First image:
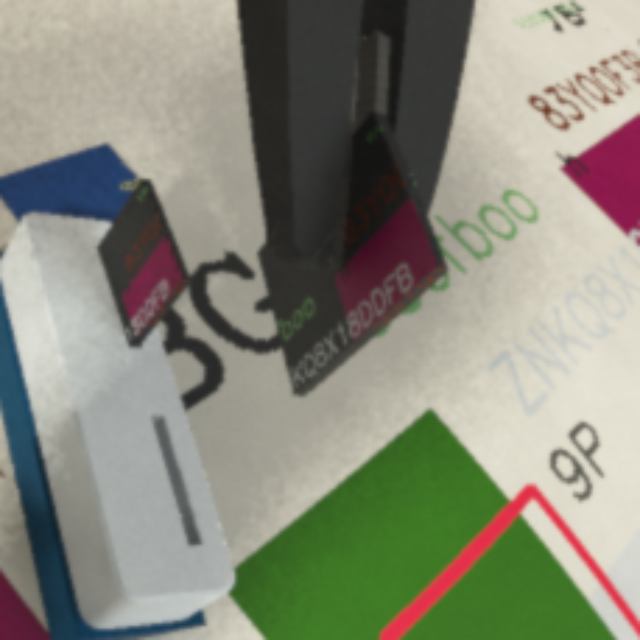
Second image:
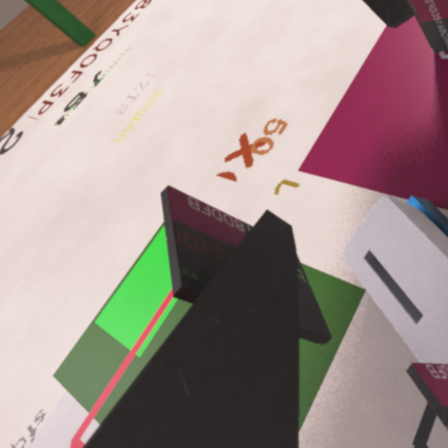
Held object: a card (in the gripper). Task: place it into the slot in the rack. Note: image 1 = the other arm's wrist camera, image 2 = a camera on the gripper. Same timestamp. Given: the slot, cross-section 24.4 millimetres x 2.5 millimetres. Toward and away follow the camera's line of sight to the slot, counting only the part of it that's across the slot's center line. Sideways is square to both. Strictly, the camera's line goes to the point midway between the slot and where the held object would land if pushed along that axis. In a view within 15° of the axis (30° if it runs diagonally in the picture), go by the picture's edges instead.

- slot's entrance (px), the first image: [175, 477]
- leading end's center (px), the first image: [280, 322]
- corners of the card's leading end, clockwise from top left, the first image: [256, 253], [268, 255], [304, 397], [292, 396]
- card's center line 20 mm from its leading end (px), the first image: [356, 241]
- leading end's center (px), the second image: [308, 291]
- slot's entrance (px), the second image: [391, 284]
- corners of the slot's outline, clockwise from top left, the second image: [369, 250], [422, 315], [416, 323], [364, 257]
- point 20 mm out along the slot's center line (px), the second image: [339, 272]
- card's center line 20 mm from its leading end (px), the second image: [229, 258]
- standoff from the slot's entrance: 33.7 mm
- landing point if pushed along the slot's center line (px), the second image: [406, 309]
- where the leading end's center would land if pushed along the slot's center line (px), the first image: [168, 436]
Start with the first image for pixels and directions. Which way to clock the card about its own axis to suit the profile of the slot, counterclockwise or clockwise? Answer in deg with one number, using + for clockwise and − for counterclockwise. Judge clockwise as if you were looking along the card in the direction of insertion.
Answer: -5
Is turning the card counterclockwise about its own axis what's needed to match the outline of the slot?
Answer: yes
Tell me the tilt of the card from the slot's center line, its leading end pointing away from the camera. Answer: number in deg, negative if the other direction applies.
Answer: 8
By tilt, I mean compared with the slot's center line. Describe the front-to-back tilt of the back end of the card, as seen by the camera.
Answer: Leaning toward the camera
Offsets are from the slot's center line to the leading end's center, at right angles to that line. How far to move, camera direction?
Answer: 5.2 mm toward the camera.
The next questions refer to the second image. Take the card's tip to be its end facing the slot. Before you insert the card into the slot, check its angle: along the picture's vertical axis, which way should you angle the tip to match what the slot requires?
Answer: Up
